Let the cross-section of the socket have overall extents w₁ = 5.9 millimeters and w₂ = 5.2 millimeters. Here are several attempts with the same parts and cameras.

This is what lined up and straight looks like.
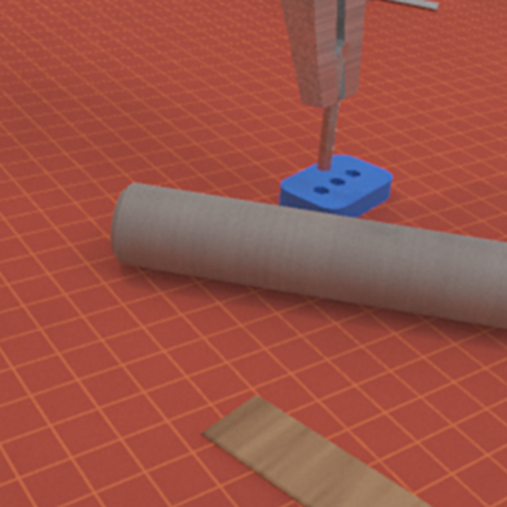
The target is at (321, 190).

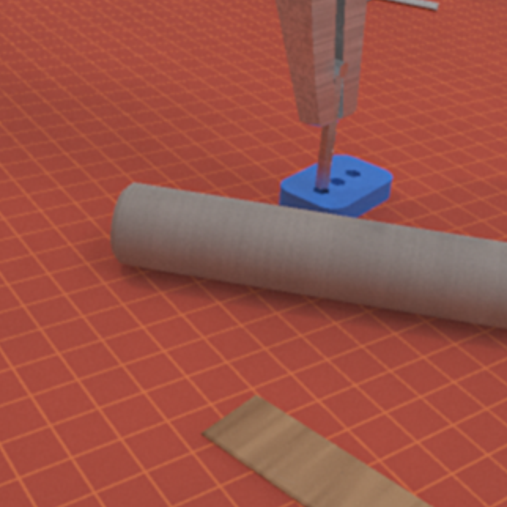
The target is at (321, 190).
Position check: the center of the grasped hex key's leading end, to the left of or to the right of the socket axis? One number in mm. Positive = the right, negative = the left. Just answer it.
0.0
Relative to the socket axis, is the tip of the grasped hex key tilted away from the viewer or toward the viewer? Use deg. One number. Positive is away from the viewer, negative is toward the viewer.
0
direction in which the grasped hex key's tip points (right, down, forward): [-0.10, 0.86, 0.50]

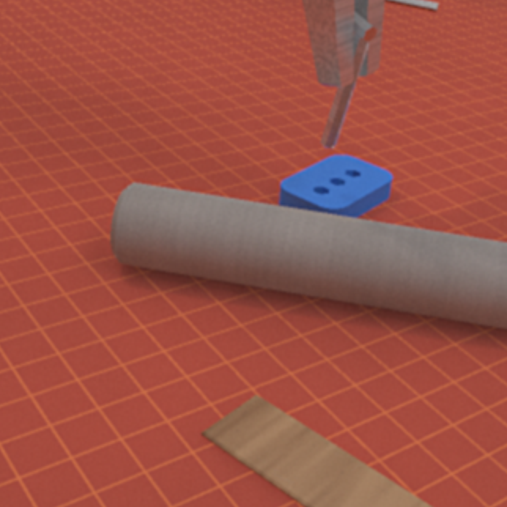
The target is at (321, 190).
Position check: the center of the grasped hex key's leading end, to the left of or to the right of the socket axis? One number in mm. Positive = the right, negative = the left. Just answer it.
0.3
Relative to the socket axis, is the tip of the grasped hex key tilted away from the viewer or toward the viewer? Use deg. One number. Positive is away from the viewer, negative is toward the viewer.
7
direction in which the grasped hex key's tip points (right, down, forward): [-0.25, 0.76, 0.60]

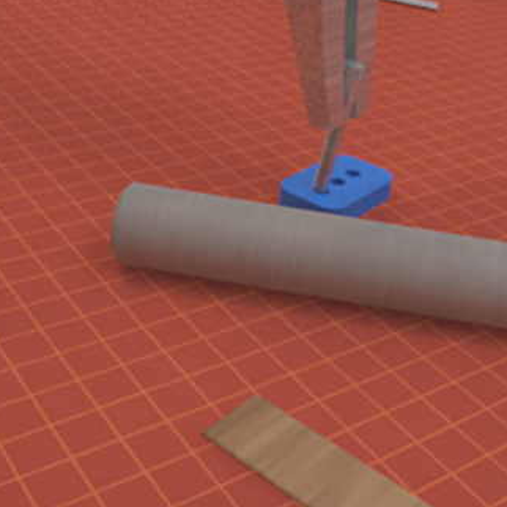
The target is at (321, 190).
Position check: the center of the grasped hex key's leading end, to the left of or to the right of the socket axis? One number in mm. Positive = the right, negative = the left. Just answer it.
-0.7
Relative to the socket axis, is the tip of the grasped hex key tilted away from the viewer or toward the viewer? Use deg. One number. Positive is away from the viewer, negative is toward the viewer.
-8
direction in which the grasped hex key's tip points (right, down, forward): [-0.26, 0.89, 0.38]

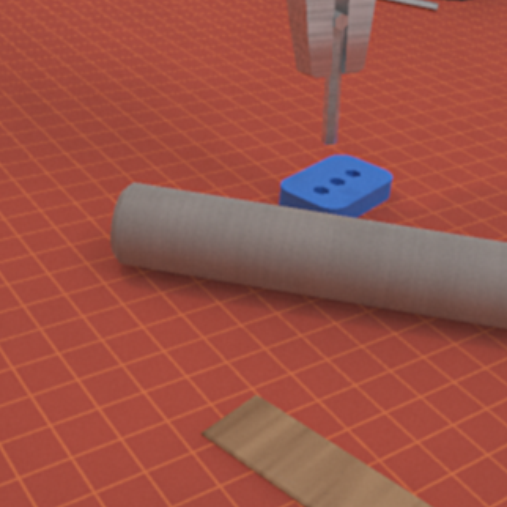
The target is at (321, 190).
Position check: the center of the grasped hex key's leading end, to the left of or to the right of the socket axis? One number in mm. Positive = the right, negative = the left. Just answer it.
0.7
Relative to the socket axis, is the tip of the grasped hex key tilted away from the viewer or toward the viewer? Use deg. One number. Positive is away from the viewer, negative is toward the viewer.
1
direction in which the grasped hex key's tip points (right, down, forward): [-0.04, 0.85, 0.52]
